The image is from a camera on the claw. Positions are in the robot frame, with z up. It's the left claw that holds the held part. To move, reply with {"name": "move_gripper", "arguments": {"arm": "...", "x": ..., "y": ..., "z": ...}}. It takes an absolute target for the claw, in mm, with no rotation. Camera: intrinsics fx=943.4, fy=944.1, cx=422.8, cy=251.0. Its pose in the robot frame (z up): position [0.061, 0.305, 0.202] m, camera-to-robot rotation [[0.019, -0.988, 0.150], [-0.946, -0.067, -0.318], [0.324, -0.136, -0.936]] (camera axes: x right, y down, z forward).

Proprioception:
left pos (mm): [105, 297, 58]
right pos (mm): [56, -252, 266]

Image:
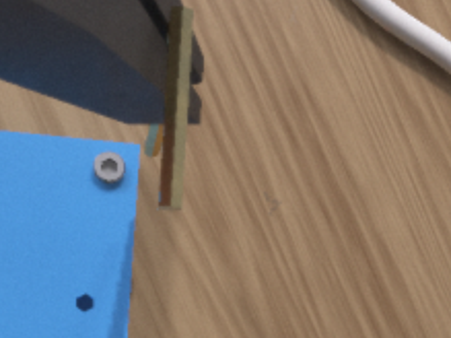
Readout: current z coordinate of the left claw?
58
